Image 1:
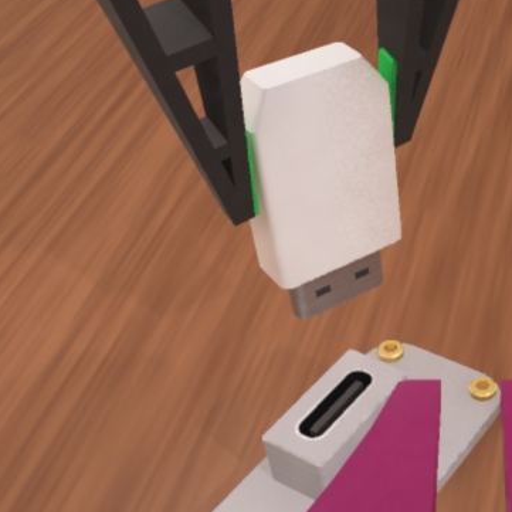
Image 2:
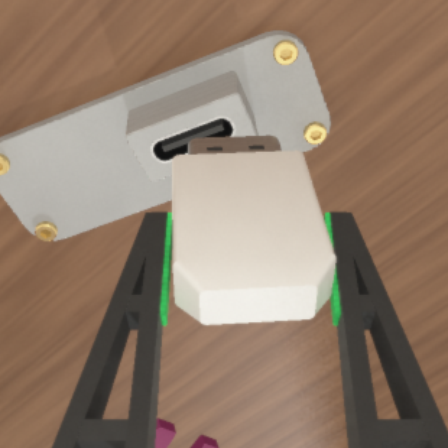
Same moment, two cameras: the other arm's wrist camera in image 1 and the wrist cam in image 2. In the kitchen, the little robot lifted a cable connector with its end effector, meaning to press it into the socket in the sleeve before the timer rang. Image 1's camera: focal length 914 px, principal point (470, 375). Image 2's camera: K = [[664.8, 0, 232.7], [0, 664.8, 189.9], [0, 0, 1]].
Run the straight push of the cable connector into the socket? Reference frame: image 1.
No. Twist the cable connector 21.6° counterclockwise, as seen from its rear end. Shift the cable connector 4 mm left and 12 mm toward the camera. Then push it straight in.

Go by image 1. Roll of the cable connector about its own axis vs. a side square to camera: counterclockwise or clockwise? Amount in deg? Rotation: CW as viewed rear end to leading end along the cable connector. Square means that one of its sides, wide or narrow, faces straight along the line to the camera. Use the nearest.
Counterclockwise, 26.1°

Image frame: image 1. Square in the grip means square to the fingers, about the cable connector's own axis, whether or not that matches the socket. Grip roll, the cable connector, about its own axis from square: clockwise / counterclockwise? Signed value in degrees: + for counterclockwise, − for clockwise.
-0.3
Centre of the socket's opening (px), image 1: (336, 403)
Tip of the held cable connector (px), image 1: (338, 295)
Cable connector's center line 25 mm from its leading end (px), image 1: (323, 194)
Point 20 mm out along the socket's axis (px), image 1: (323, 334)
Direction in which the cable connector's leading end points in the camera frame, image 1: [0.02, 0.72, 0.70]
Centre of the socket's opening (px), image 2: (192, 139)
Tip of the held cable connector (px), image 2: (233, 146)
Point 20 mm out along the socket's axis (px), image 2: (194, 183)
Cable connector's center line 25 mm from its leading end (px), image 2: (243, 211)
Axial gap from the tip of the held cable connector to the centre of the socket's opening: 19 mm
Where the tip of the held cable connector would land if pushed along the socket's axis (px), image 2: (228, 107)
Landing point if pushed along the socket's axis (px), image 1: (349, 361)
